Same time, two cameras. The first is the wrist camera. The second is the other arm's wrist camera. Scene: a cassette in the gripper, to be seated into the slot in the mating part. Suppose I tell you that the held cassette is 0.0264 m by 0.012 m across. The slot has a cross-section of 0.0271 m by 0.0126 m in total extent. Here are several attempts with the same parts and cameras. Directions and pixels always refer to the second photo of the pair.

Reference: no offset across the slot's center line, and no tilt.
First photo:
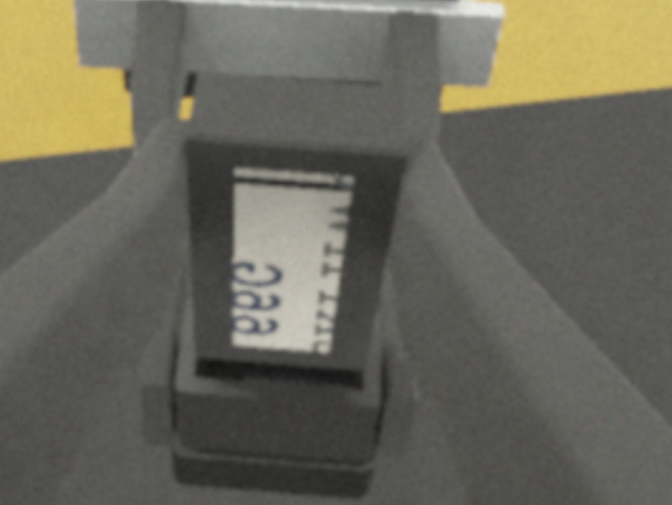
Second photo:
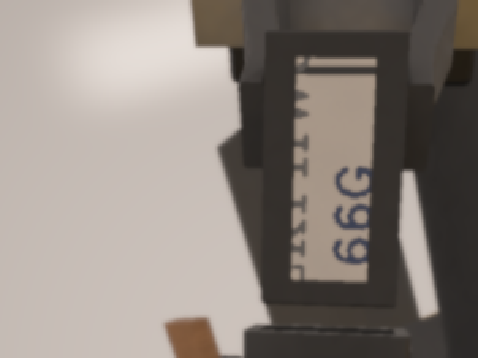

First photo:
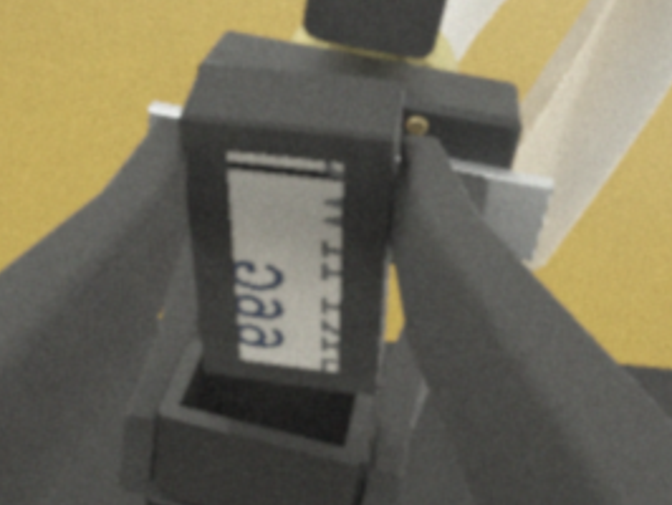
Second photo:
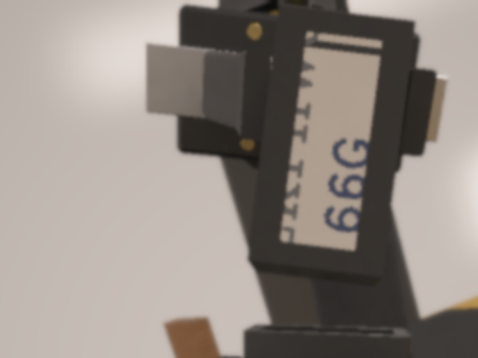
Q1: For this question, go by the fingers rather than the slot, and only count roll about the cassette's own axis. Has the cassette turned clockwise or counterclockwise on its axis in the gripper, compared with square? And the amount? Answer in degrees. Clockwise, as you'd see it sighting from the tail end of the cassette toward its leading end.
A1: 7 degrees clockwise

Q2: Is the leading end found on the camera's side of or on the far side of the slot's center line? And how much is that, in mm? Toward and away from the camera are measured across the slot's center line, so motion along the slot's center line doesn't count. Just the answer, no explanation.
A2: 0 mm

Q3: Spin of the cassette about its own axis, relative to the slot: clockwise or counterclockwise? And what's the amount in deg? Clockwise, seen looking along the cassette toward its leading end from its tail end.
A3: 3 degrees counterclockwise

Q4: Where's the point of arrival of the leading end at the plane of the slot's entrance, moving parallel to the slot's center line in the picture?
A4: x=312, y=329

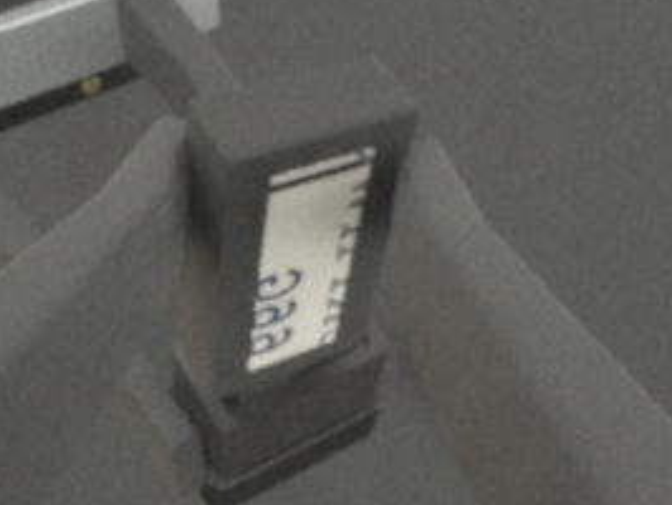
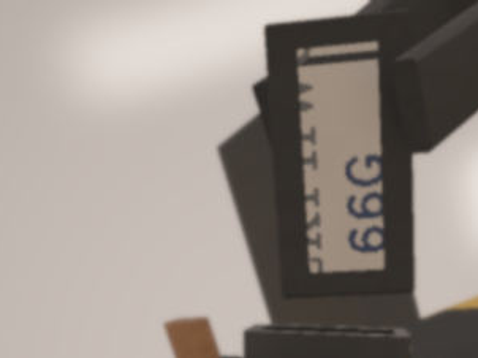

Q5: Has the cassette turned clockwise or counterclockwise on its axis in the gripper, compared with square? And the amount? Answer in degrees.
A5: 31 degrees counterclockwise

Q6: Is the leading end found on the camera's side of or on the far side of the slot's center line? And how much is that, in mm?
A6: 2 mm to the far side

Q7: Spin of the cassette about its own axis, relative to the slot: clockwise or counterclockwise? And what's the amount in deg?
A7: 4 degrees clockwise

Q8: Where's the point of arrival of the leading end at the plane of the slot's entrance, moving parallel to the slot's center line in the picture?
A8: x=348, y=329
